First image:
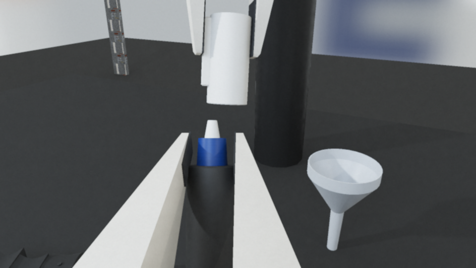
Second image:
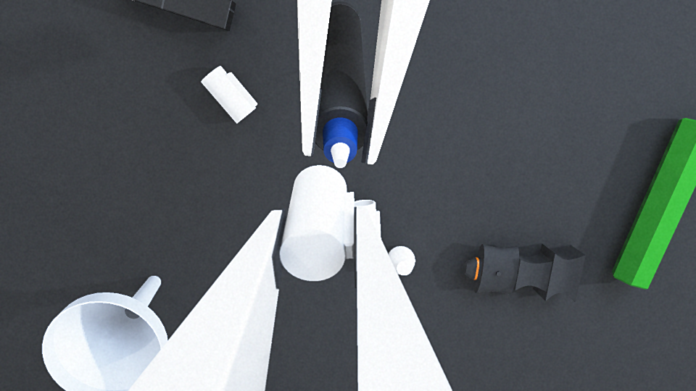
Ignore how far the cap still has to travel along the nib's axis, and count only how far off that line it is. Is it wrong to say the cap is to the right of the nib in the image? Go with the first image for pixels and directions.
No
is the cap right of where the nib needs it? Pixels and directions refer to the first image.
yes
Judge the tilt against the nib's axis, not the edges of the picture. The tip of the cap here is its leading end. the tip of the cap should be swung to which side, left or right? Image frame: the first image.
right
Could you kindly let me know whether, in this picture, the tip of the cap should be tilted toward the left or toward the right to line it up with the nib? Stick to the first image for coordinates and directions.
The tip should be tilted toward the right.
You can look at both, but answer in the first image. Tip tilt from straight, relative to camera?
10° away from the camera.
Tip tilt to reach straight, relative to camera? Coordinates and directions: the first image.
10° toward the camera.
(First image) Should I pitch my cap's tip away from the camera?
No.
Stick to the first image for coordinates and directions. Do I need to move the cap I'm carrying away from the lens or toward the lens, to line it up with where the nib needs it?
I need to move it toward the lens.
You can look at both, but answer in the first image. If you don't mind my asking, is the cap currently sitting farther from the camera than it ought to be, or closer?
farther
